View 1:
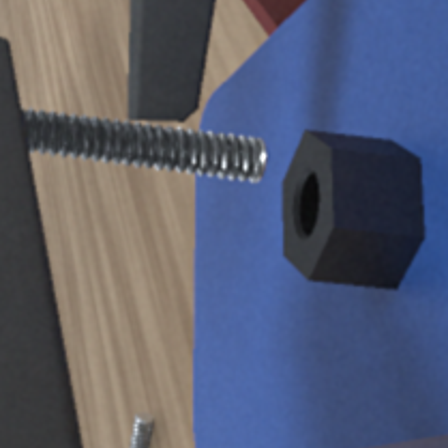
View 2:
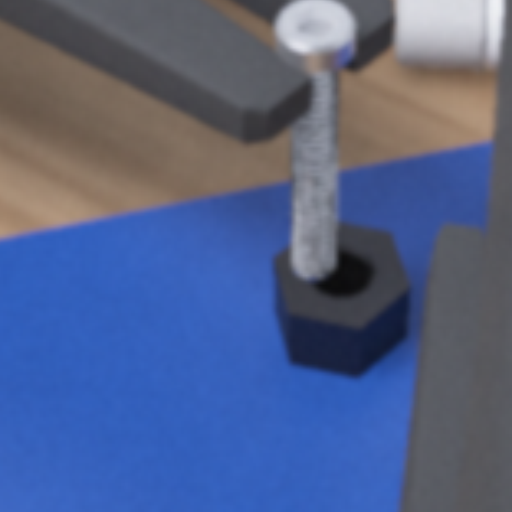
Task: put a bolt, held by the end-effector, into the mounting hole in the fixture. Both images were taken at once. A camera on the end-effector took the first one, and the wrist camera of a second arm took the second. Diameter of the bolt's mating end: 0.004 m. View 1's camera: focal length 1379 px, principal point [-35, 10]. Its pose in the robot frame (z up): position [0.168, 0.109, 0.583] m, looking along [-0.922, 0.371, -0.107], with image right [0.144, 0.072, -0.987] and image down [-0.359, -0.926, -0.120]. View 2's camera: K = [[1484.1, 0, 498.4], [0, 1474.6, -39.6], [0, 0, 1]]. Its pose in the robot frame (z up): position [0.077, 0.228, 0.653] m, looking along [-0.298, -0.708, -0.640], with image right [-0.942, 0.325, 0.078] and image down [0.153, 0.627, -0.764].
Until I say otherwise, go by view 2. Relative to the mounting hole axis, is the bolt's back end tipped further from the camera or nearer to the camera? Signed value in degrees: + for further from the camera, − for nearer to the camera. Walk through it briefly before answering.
Tip at [313, 262]
30 mm back along its center line: [315, 27]
If it were straight, that would be at [312, 22]
The difference has a component of 4.7 px nearer to the camera
At about 8.59 px/mm, that's 4.7 / 8.59 = 0.5 mm
Its back end leans asin(0.5 / 30) = 1° that way, so its tip points further from the camera
=> -1

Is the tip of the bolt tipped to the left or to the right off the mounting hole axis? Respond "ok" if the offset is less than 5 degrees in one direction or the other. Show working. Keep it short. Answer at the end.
Tip at [313, 262]
30 mm back along its center line: [315, 27]
If it were straight, that would be at [312, 22]
The difference has a component of 3.2 px to the right
At about 12.85 px/mm, that's 3.2 / 12.85 = 0.2 mm
Its back end leans asin(0.2 / 30) = 0° that way
=> ok

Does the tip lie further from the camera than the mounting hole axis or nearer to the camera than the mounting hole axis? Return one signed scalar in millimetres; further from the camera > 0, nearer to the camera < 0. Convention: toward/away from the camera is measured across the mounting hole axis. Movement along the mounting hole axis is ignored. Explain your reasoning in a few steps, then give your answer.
View 2: tip at [313, 262], mounting hole at [341, 271]
View 1: tip at [260, 160], mounting hole at [306, 203]
Let g be the gap along the axis, d the offset away from view 2's camera, and s the offset to the right in view 2
s ≈ -2.6 mm
In view 2 it looks 0.8 mm out along the axis: 0.62 g + 0.79 d + 0.01 s = 0.8
In view 1 it looks 4.1 mm out along the axis: 0.94 g - 0.01 d + 0.35 s = 4.1
Solving: g = 5.3 mm, d = -3.1 mm
=> -3.1

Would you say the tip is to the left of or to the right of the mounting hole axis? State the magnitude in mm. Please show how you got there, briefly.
Tip at [313, 262], mounting hole at [341, 271]
Gap along the axis ≈ 5.4 mm
Pushed straight in, it lands at [313, 298]
Its miss has a component of 28.0 px to the left
Scale that way ≈ 10.63 px/mm
Offset = 28.0 / 10.63 = 2.6 mm
=> Left, 2.6 mm
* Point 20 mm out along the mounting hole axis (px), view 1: [85, 179]
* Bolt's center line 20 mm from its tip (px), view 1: [33, 130]
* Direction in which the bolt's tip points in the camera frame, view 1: [0.99, 0.14, 0.10]
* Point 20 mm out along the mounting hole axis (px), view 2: [344, 127]
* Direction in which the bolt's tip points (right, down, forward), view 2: [-0.09, 0.75, 0.65]
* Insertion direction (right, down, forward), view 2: [-0.08, 0.76, 0.64]
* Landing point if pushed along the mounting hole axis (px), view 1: [319, 167]
